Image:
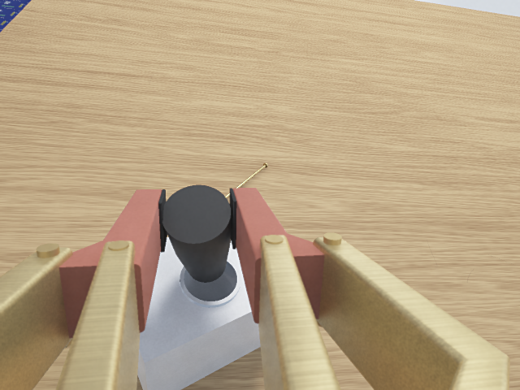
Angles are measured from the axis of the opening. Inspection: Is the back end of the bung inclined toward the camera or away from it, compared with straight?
The back end is inclined 12° toward the camera.

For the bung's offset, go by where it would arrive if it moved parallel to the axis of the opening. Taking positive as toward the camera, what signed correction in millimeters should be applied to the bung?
+5 mm

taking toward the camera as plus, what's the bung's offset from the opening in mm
-5 mm

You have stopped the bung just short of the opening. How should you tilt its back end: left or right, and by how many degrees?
Right, 7°

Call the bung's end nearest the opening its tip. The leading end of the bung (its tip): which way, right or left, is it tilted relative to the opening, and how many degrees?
Right, 7°

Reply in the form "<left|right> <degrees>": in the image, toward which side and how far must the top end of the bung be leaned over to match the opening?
right 7

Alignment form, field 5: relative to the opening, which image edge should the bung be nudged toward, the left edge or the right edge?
Right edge

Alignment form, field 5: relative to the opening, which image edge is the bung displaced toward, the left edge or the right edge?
Left edge

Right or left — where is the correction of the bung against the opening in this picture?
Right
